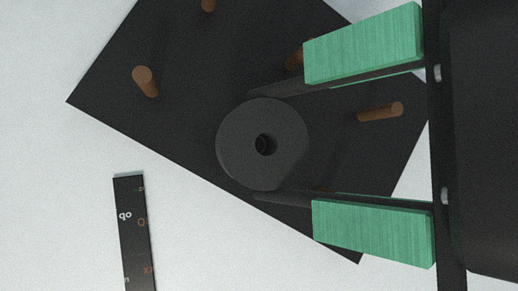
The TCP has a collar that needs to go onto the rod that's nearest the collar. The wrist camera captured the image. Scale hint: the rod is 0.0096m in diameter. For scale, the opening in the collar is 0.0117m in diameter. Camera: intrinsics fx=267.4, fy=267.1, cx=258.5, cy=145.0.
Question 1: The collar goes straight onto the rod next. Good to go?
Yes. It's lined up and straight, so guide it straight on.
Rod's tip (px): (256, 145)
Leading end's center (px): (255, 144)
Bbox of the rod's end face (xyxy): [248, 136, 264, 153]
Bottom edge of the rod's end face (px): (256, 153)
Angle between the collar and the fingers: 29°
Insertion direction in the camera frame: [-0.25, 0.01, 0.97]
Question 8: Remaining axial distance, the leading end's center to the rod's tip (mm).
Unclear when looking along the axis: probably 0 to 3 mm. A side view would help.
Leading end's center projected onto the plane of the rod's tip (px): (255, 144)
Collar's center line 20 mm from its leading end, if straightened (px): (265, 144)
